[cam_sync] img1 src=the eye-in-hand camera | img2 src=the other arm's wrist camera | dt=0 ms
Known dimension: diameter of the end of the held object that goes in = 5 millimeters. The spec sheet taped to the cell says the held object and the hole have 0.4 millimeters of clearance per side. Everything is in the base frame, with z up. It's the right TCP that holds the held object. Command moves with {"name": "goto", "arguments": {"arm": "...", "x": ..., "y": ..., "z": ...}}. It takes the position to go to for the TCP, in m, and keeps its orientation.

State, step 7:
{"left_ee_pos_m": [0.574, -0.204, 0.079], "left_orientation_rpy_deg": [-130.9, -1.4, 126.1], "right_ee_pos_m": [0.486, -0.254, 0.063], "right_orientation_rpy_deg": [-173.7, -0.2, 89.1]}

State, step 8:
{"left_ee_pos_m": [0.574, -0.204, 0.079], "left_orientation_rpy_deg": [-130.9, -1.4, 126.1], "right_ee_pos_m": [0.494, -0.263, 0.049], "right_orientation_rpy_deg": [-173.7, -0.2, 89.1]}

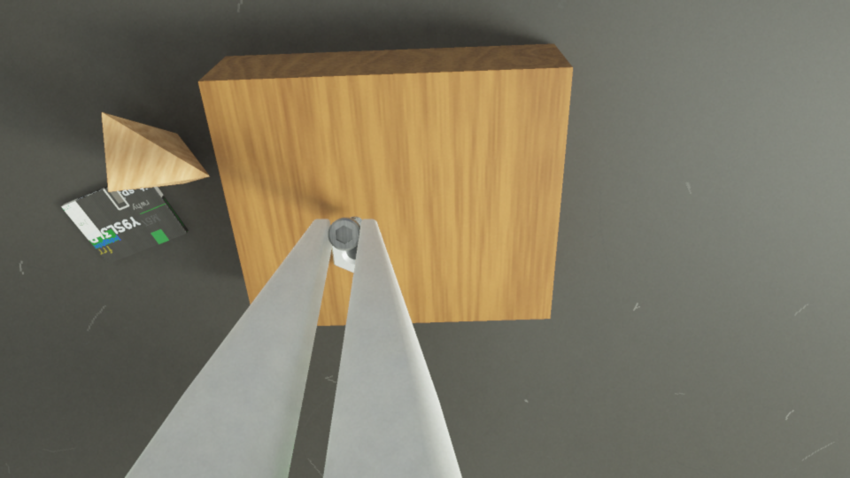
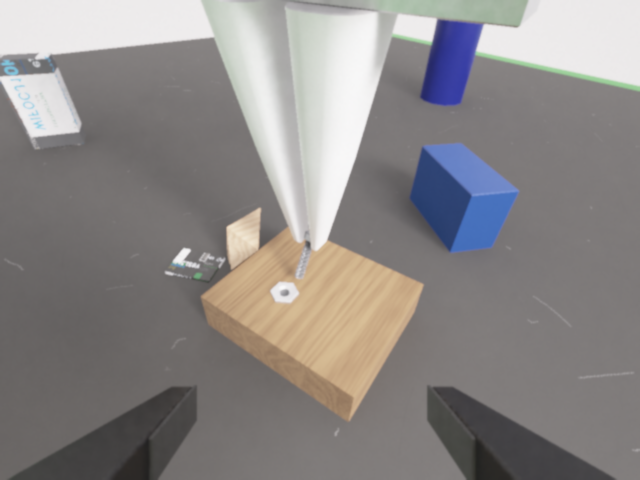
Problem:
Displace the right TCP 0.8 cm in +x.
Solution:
{"name": "goto", "arguments": {"arm": "right", "x": 0.502, "y": -0.263, "z": 0.049}}

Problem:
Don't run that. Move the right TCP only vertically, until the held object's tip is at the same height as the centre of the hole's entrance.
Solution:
{"name": "goto", "arguments": {"arm": "right", "x": 0.494, "y": -0.263, "z": 0.046}}
